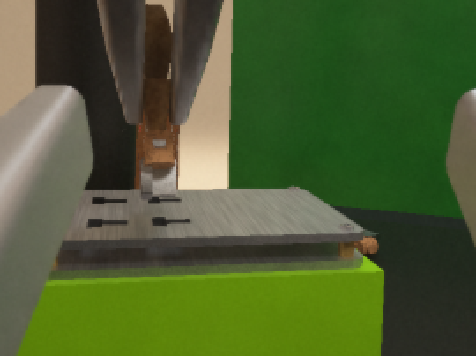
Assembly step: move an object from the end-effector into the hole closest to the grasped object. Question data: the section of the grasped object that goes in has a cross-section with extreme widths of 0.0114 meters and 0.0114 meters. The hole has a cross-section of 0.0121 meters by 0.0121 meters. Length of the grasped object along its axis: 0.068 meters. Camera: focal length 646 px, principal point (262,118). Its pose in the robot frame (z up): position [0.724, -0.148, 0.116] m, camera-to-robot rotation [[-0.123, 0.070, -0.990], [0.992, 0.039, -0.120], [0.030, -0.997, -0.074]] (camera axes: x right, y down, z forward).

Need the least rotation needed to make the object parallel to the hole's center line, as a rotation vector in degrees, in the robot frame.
[-8, 20, 0]

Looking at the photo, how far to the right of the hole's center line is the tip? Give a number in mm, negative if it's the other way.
-4

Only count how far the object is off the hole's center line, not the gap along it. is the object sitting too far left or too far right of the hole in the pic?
too far left

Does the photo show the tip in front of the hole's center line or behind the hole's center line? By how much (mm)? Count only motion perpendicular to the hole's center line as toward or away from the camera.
Unclear from this view: somewhere between 6 mm in front and 5 mm behind. I'd look again from closer, or from another side.
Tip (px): (158,196)
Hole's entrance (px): (171,221)

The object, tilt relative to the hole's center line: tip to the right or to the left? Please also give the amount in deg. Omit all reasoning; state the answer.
Right, 3 degrees

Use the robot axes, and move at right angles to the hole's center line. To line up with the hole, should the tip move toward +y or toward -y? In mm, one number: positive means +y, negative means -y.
+4
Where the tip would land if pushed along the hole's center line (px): (158,220)

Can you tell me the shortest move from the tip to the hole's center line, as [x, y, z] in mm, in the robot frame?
[-0.2, 4.4, 0.0]

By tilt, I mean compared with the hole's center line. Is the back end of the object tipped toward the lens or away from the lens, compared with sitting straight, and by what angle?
Away from the lens, 21°

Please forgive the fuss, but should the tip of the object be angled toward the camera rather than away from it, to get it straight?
No
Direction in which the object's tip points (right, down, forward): [0.07, 0.96, -0.28]

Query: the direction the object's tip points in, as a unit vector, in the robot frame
[0.34, 0.14, -0.93]
